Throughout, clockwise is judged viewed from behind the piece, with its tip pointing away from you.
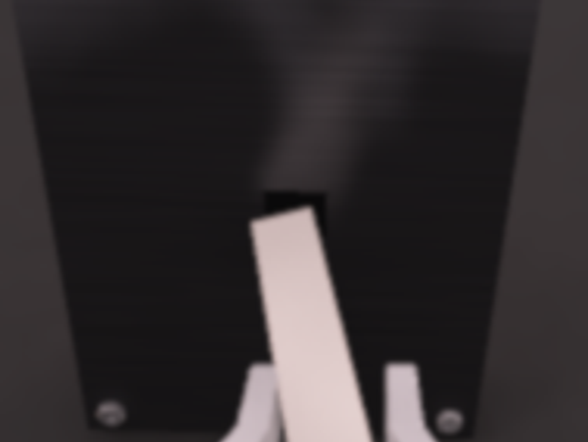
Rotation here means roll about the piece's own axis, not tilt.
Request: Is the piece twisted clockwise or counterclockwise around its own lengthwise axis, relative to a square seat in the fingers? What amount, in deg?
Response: 10° counterclockwise
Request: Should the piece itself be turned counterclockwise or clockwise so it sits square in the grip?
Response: clockwise
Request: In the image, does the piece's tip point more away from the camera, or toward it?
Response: away
